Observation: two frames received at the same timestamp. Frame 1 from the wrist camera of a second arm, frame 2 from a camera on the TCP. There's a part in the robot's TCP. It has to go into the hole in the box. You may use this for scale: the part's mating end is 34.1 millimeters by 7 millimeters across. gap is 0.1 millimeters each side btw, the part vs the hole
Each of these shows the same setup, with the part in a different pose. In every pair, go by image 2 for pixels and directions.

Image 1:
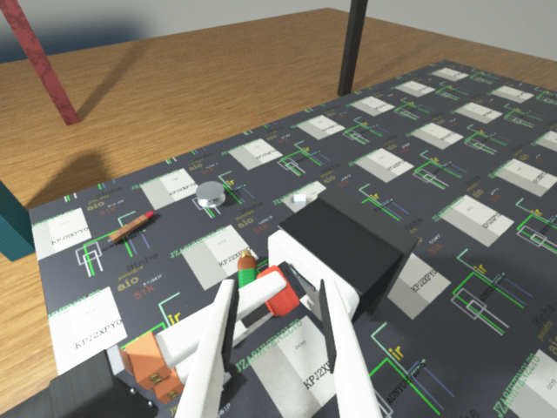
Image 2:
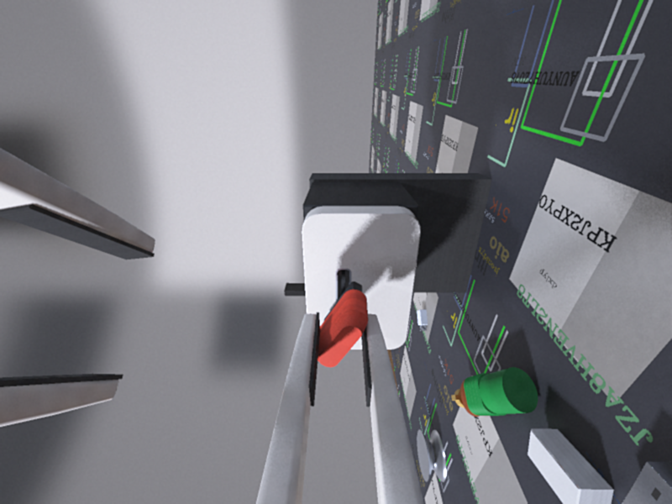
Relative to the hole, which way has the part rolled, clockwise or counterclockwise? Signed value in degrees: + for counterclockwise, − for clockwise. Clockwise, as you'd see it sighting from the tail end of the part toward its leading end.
-30

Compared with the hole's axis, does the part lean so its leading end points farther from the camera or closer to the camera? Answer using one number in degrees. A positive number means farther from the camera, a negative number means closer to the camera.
-2

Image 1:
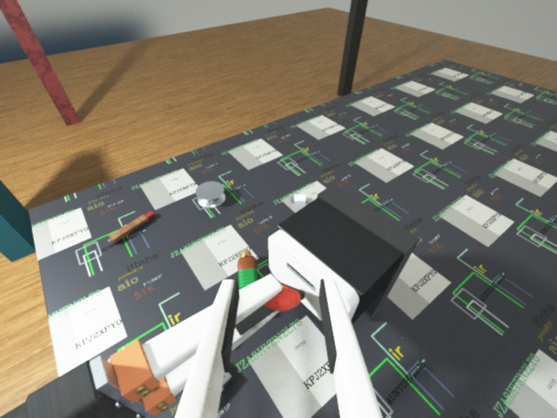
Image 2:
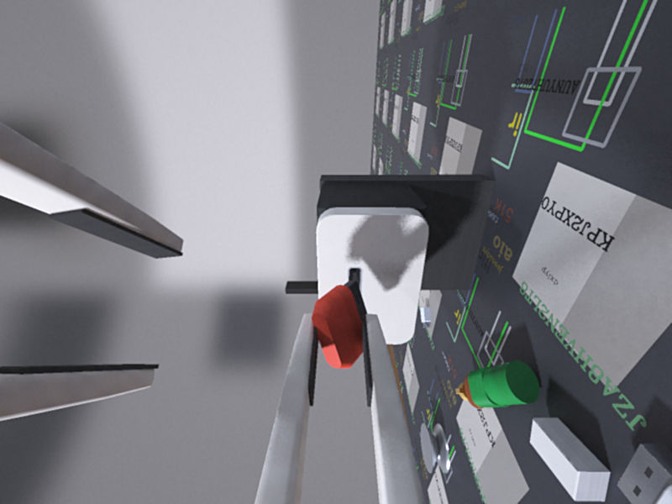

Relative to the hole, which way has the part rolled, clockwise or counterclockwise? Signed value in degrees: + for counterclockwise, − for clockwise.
22

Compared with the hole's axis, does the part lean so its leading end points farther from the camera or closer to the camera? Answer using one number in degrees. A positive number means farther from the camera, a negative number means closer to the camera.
5

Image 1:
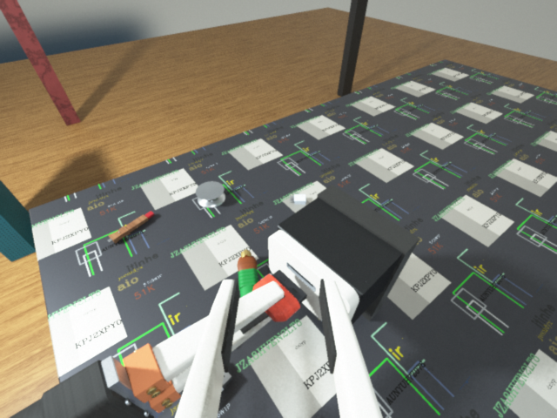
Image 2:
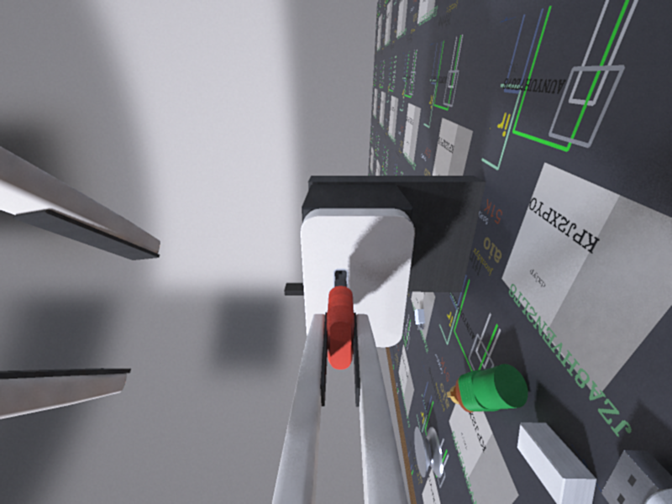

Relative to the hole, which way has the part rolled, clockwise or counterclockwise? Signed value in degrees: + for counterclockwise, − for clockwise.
0

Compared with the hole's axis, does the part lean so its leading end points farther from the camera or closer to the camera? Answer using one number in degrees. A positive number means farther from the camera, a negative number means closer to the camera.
0

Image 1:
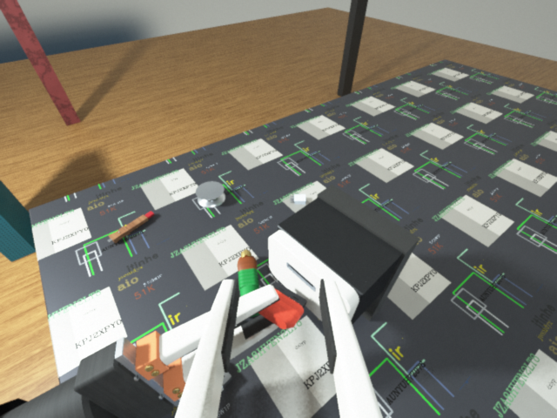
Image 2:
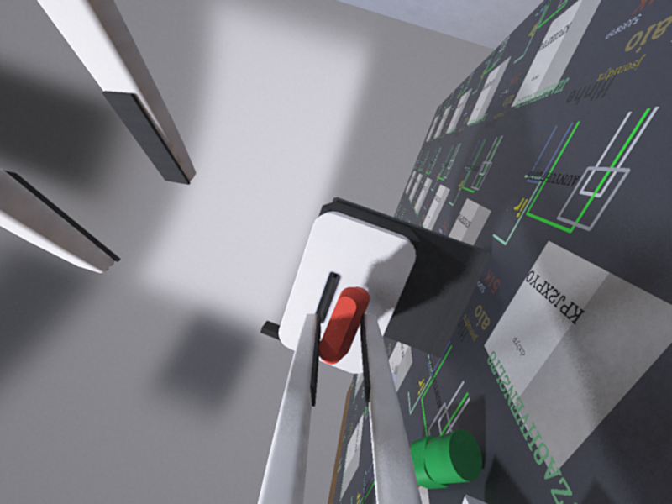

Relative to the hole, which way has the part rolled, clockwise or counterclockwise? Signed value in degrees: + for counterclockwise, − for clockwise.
0

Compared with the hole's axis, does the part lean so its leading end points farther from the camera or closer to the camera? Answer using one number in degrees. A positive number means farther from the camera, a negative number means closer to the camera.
15

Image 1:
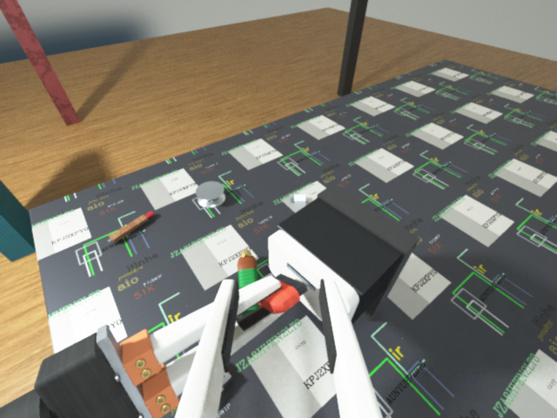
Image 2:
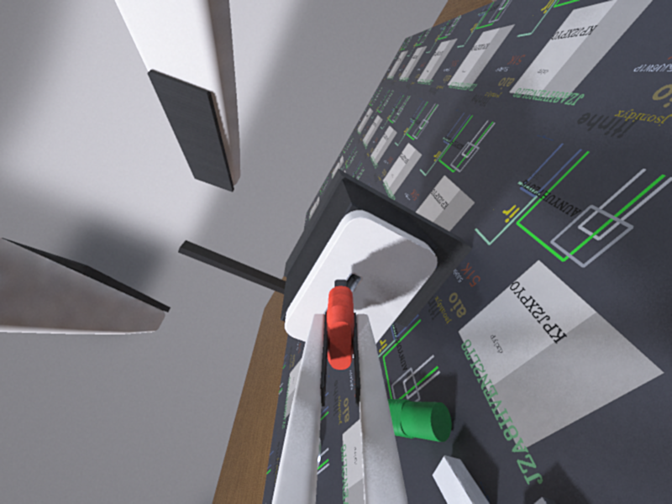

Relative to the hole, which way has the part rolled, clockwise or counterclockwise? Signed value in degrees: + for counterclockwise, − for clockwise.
30

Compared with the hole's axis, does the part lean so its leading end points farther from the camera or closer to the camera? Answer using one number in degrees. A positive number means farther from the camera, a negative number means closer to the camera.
2
